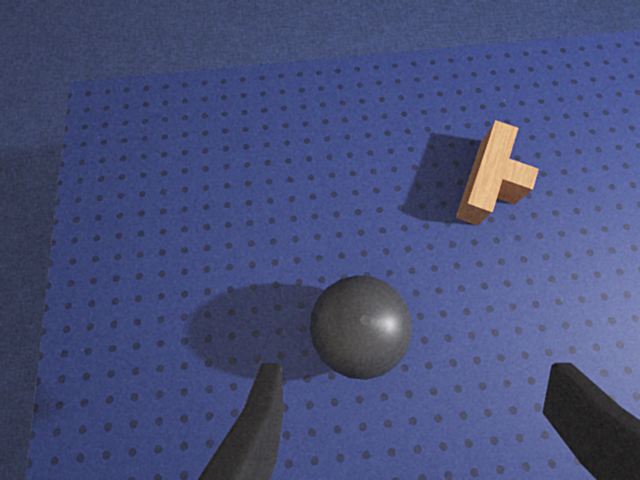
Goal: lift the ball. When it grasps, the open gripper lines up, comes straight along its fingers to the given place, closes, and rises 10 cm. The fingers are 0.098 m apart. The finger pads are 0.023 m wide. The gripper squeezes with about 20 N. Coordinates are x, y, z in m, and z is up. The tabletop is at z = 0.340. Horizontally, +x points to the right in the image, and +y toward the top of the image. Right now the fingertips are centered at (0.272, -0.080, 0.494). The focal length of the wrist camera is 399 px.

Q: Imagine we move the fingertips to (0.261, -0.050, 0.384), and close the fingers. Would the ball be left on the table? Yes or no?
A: No
